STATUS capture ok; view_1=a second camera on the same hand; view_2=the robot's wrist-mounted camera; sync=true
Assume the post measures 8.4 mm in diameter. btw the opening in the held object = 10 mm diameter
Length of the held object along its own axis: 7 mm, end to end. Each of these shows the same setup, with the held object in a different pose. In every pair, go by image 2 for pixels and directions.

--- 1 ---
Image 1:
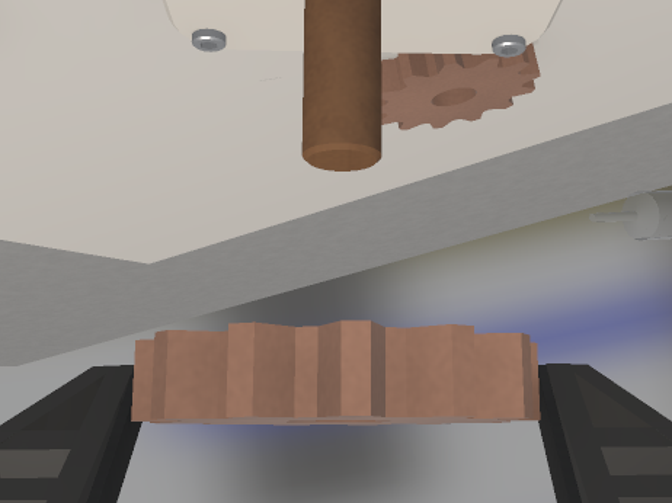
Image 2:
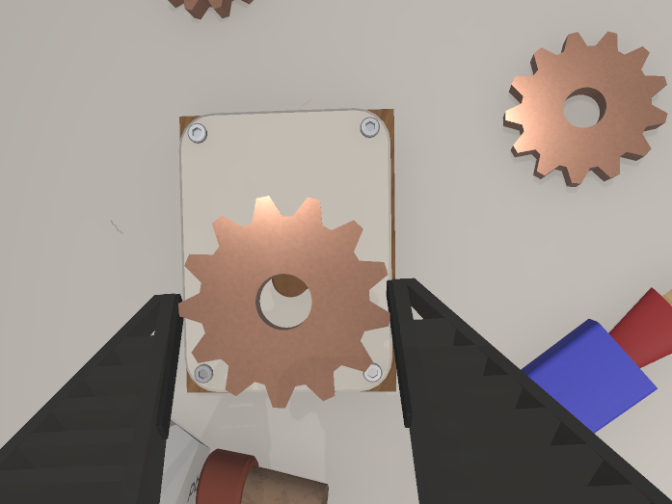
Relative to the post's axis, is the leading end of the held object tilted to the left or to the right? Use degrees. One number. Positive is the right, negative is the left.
0

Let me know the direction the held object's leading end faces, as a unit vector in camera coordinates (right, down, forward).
[0.07, -0.03, 1.00]

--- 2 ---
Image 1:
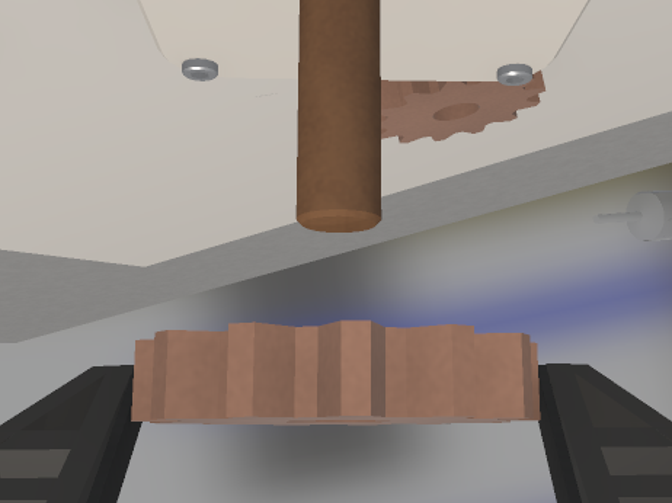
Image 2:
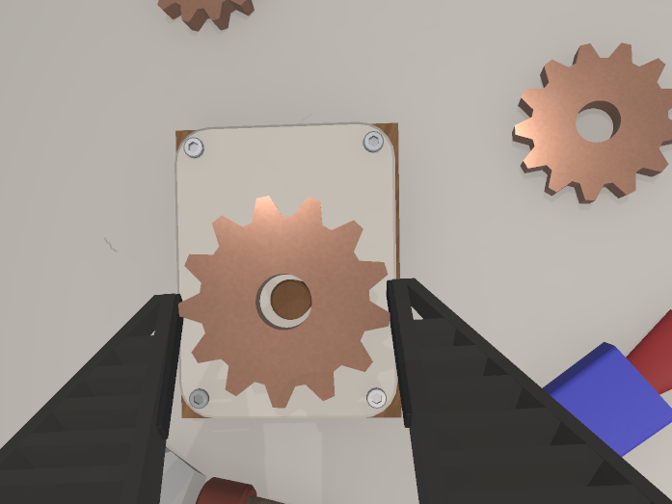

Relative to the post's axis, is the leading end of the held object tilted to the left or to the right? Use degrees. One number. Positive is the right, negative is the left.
0

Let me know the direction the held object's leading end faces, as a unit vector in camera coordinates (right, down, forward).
[0.07, -0.03, 1.00]

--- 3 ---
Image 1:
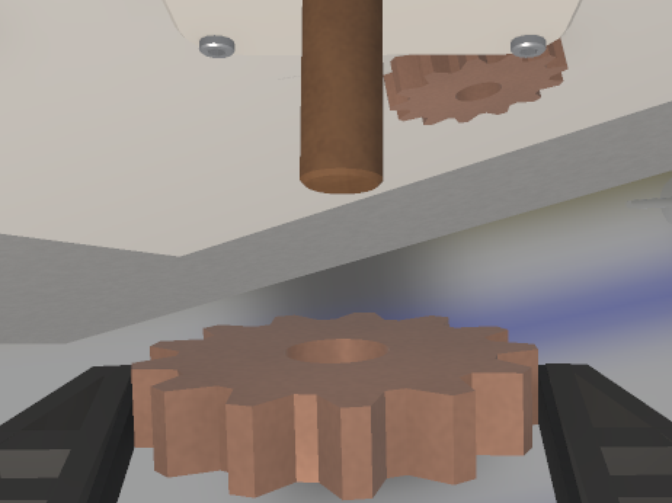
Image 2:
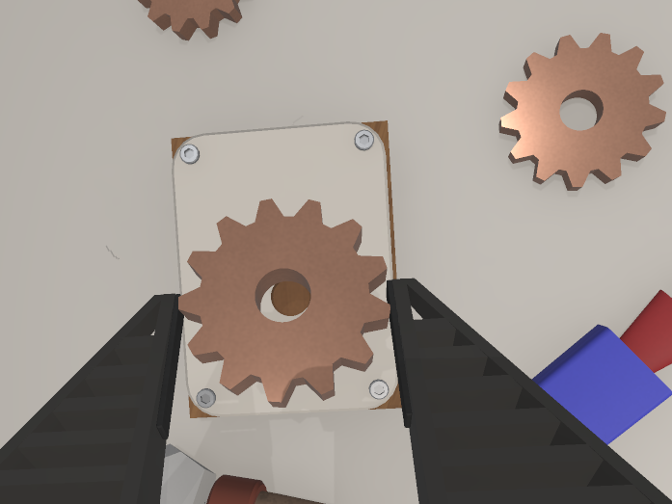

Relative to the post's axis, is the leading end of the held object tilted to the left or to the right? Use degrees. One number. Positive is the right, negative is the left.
2

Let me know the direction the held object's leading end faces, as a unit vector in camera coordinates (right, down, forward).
[0.11, 0.29, 0.95]
